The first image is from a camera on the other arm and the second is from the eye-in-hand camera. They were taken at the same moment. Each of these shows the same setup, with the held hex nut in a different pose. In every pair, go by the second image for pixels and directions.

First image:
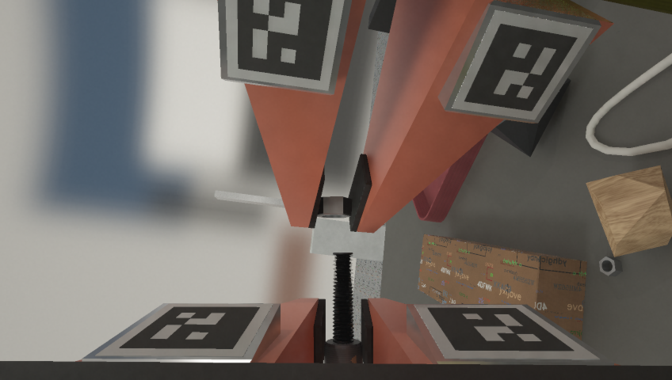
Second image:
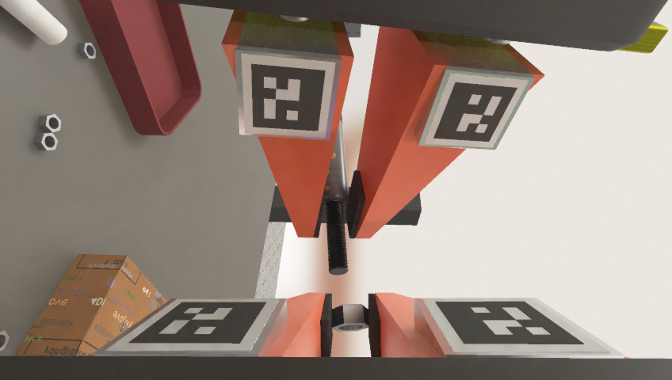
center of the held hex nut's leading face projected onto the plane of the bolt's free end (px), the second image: x=346, y=273
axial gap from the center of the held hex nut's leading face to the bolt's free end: 10.5 mm

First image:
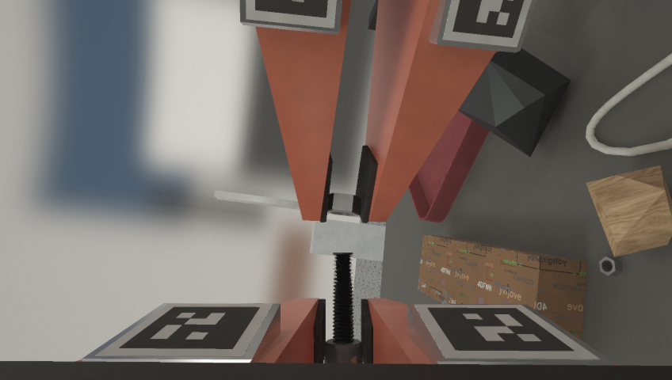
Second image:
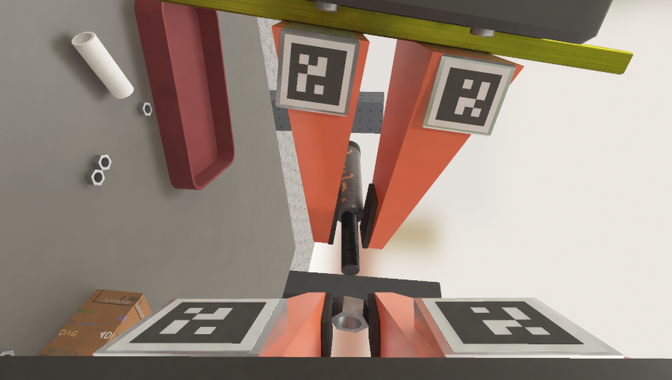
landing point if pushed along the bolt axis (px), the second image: x=350, y=273
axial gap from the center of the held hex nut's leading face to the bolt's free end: 11.3 mm
